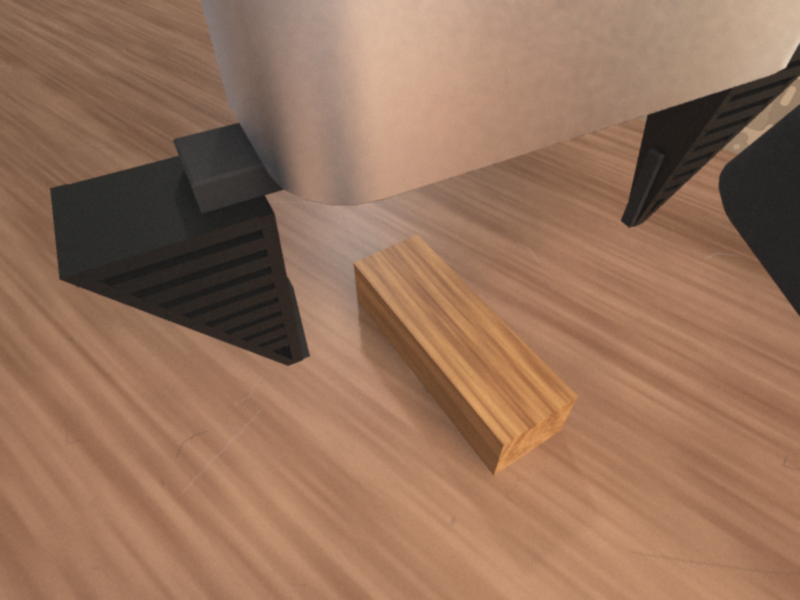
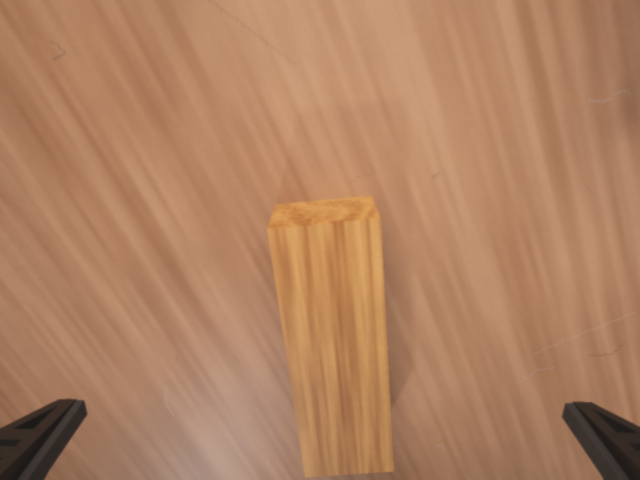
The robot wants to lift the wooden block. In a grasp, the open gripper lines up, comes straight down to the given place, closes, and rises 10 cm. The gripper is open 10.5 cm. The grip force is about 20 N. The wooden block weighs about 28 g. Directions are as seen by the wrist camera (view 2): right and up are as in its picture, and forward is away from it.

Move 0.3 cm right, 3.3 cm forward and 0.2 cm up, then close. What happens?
It's held firmly, and lifts cleanly.
